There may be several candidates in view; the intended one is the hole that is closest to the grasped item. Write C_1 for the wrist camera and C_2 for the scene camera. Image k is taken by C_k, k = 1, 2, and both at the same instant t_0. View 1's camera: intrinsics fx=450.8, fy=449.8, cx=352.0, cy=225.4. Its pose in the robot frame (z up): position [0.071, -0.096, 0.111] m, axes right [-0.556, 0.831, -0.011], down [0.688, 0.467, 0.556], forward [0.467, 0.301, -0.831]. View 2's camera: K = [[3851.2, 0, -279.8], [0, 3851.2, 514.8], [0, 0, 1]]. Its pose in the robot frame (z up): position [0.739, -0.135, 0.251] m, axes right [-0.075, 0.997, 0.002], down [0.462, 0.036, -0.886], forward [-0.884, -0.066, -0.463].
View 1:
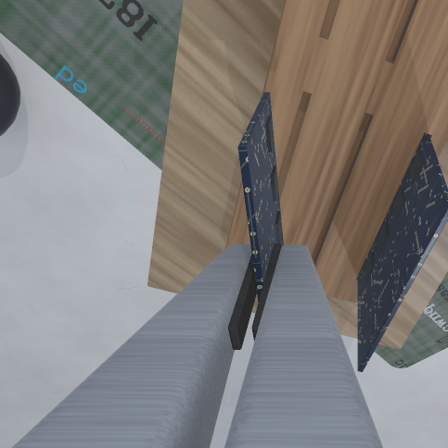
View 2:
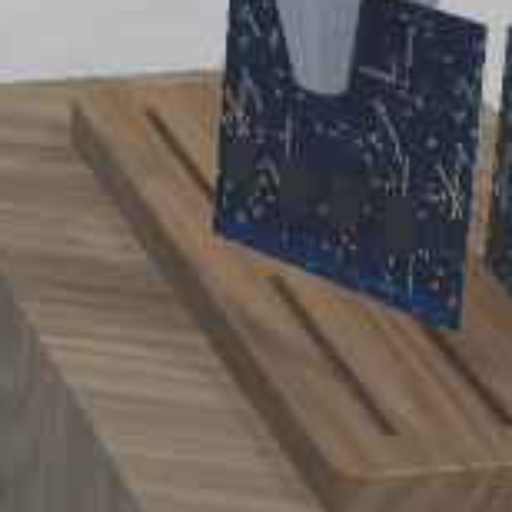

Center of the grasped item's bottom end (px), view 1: (276, 195)
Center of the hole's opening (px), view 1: (281, 181)
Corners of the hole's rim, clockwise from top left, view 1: (303, 91), (311, 94), (263, 254), (256, 252)
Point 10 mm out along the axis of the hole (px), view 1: (276, 196)
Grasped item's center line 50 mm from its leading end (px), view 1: (260, 288)
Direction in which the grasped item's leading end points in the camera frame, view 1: [-0.08, -0.47, 0.88]
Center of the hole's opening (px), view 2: (329, 351)
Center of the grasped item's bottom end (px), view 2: (330, 280)
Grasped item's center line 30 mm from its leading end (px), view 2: (345, 105)
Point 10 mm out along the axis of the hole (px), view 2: (333, 297)
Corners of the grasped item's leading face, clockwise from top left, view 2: (216, 234), (223, 233), (454, 329), (446, 330)
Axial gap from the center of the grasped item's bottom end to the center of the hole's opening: 12.4 mm
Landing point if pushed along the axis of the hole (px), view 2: (325, 347)
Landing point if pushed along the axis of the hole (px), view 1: (282, 176)

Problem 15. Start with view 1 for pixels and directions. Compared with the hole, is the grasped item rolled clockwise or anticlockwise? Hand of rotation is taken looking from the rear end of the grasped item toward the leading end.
Anticlockwise

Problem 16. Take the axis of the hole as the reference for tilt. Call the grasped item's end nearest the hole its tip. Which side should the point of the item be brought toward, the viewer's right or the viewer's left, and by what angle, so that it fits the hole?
The viewer's right, 3°

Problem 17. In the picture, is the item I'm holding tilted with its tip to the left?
Yes

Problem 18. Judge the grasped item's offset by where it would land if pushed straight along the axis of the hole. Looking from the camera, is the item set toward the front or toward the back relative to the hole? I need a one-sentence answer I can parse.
It is set toward the front.

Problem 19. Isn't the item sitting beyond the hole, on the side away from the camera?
No

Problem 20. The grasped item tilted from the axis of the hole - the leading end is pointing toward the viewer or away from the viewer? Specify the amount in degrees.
Away, 7°

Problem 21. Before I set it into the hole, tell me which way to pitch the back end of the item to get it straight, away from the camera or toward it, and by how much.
Away from the camera by 7°
